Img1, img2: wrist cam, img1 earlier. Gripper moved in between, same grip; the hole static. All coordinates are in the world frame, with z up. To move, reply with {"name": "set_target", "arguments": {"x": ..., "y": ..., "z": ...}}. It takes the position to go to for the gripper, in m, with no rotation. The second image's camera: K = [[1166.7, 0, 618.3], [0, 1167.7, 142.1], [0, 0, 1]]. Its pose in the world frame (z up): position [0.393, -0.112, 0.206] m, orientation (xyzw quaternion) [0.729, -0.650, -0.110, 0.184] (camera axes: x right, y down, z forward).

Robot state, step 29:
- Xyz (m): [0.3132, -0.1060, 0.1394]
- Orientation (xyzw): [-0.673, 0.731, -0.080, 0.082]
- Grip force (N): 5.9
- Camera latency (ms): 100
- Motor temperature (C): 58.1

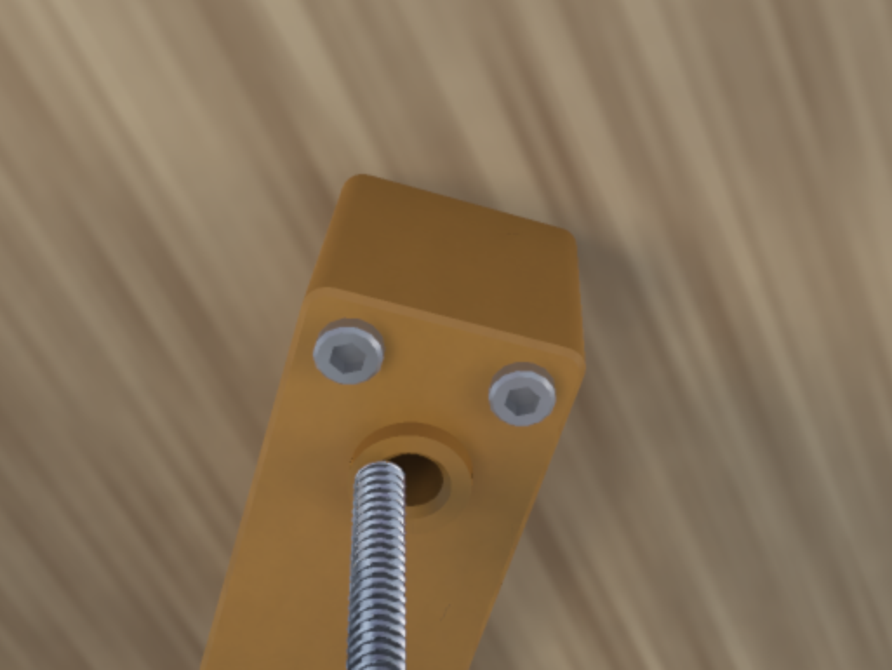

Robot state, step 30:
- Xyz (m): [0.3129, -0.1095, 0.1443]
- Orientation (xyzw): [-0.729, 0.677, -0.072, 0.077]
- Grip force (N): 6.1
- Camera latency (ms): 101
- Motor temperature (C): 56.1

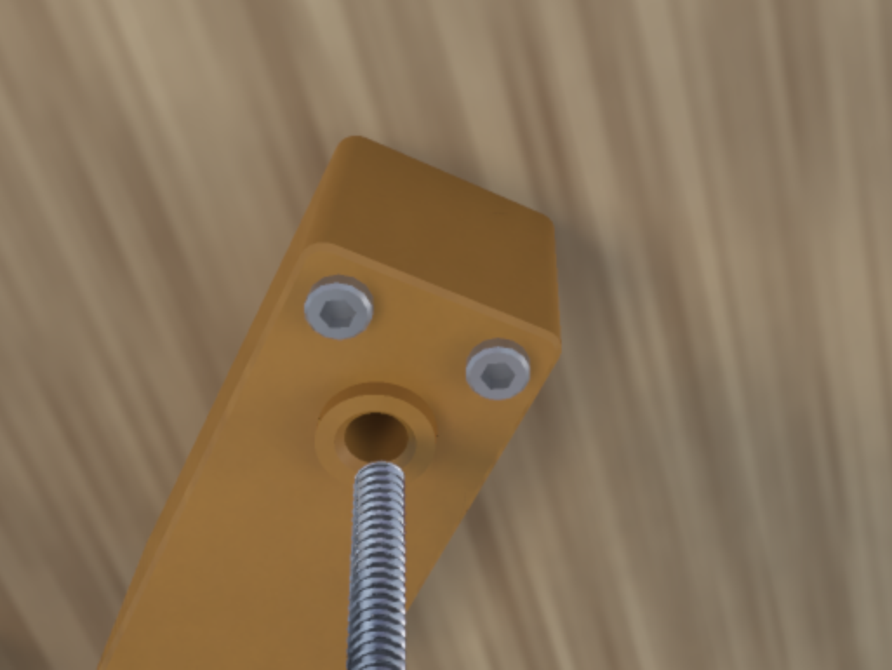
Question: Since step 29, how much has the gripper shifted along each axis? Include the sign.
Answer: [-0.0003, -0.0035, 0.0049]
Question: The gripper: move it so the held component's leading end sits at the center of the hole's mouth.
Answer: {"name": "set_target", "arguments": {"x": 0.3128, "y": -0.1085, "z": 0.1390}}
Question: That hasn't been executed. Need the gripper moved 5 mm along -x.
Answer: {"name": "set_target", "arguments": {"x": 0.3079, "y": -0.1095, "z": 0.1443}}
